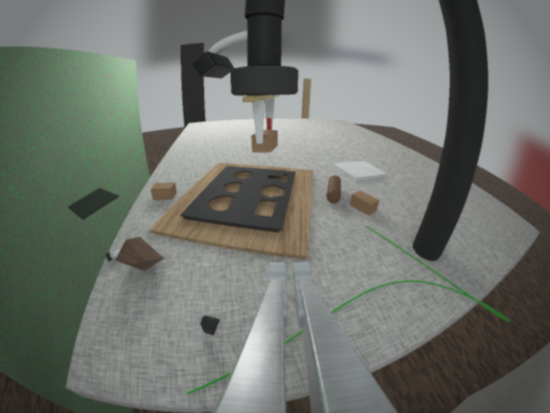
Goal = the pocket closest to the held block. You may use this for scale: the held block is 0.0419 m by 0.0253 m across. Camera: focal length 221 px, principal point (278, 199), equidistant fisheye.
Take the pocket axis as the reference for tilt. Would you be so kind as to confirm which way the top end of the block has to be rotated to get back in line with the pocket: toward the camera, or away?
Toward

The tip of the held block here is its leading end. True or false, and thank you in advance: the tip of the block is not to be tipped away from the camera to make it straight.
False

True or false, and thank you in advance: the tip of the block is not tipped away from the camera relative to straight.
True
